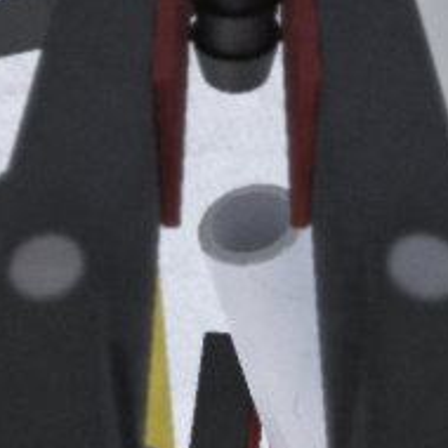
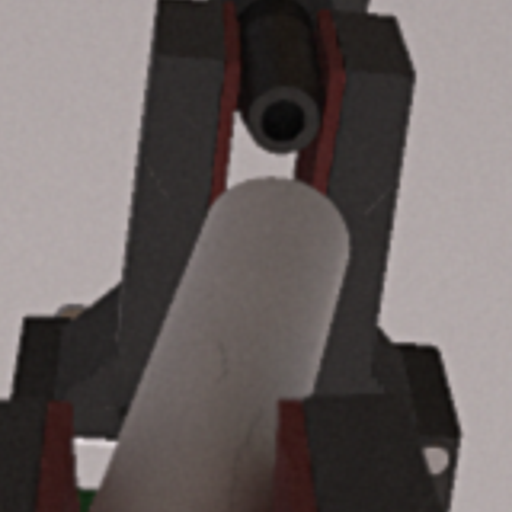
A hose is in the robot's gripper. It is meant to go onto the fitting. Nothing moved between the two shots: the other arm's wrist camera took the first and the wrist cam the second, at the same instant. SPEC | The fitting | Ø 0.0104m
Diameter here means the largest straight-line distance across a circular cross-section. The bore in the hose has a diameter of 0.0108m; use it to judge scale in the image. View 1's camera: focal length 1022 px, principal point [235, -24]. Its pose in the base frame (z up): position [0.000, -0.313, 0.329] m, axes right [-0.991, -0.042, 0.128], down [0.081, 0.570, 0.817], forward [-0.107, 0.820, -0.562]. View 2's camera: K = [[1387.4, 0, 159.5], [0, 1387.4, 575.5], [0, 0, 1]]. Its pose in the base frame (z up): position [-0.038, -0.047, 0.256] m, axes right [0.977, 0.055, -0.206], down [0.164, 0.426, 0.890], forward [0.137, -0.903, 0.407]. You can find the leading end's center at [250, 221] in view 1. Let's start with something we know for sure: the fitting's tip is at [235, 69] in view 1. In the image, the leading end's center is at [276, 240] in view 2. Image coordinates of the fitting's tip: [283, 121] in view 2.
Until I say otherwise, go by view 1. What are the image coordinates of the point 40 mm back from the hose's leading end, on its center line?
[308, 411]
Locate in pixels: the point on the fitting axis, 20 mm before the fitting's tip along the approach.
[235, 186]
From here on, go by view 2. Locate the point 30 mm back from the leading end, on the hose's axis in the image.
[210, 438]
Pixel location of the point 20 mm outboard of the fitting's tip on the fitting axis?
[293, 207]
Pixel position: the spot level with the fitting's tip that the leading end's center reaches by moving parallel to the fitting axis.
[265, 122]
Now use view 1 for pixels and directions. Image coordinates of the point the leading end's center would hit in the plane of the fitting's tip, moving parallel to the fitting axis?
[252, 71]
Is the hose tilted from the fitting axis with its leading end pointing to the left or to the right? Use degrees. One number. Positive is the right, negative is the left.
-13.1
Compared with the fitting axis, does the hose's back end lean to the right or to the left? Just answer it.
Right
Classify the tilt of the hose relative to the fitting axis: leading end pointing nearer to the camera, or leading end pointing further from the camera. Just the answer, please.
Further
